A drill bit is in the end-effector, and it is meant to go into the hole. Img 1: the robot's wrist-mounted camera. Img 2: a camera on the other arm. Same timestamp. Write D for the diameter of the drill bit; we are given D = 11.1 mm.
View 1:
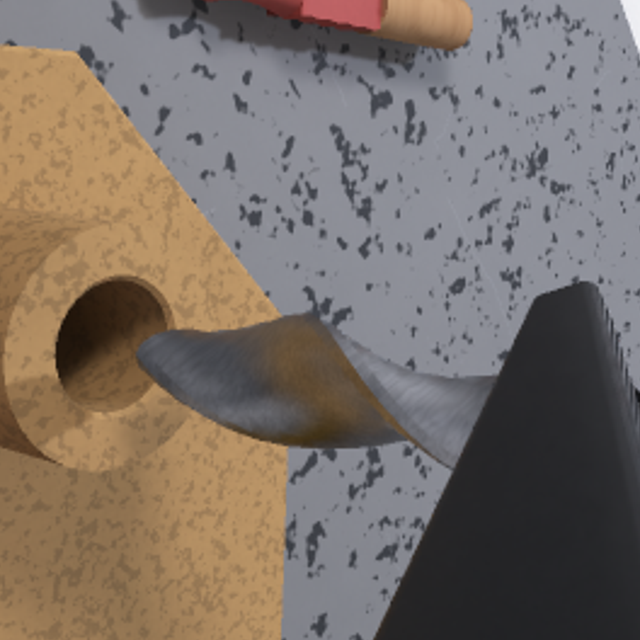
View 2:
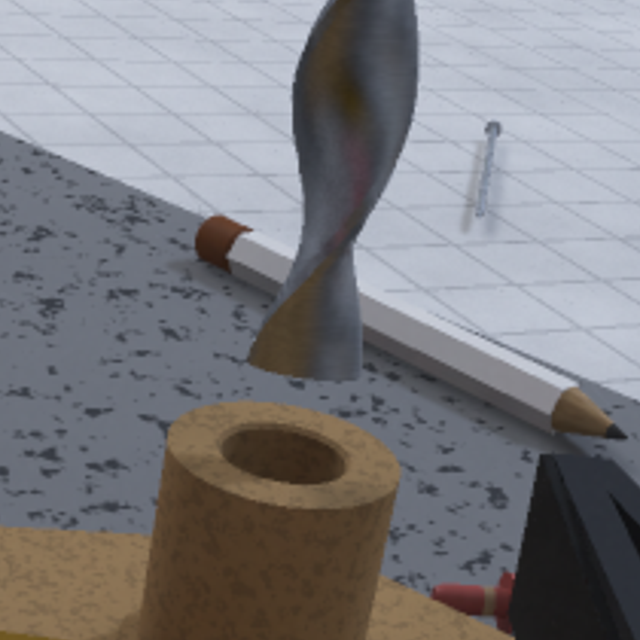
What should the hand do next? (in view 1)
It's lined up and straight, so guide it straight in.
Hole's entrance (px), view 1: [117, 347]
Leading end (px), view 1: [187, 356]
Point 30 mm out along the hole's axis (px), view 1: [362, 398]
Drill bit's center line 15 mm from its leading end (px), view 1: [310, 382]
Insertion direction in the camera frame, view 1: [-0.84, -0.10, 0.54]
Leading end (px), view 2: [303, 368]
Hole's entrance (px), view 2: [284, 452]
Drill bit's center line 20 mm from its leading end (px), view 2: [340, 167]
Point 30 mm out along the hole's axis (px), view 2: [338, 154]
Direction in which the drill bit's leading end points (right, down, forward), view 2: [-0.15, 0.90, 0.42]
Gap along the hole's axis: 9 mm
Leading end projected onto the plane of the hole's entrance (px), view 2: [288, 451]
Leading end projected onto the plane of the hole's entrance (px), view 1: [122, 343]
